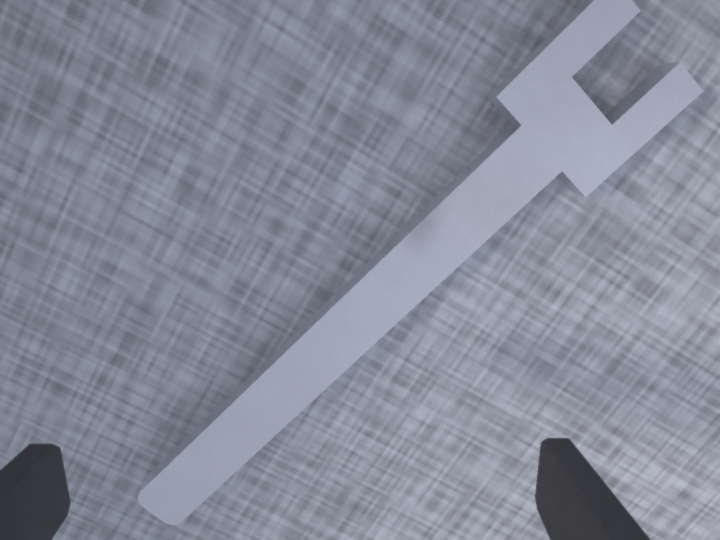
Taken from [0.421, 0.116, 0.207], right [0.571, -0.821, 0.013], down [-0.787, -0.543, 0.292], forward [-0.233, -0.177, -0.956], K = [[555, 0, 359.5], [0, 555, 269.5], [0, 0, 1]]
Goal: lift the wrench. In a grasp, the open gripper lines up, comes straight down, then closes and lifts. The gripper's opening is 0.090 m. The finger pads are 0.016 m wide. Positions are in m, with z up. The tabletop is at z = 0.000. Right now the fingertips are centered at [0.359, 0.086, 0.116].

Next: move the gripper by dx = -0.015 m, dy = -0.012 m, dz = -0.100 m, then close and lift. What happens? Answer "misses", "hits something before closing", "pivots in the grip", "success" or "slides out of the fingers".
misses

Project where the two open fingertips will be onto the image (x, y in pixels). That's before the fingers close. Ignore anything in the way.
[208, 345] and [450, 343]

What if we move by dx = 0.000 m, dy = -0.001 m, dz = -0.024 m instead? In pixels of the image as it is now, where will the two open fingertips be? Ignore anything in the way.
[119, 409] and [506, 405]
